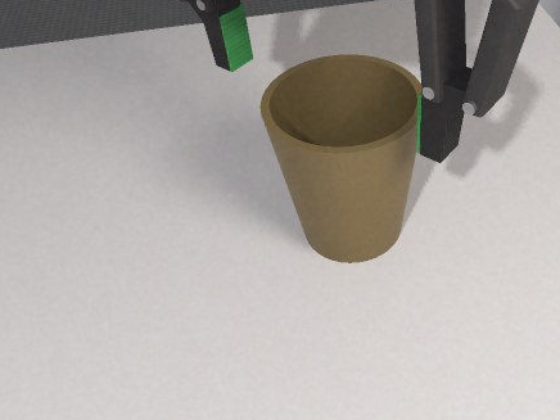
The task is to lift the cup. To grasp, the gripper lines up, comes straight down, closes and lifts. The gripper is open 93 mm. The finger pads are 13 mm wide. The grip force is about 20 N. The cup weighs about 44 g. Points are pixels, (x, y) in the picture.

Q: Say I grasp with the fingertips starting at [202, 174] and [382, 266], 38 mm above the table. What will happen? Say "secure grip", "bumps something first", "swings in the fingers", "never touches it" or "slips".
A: slips
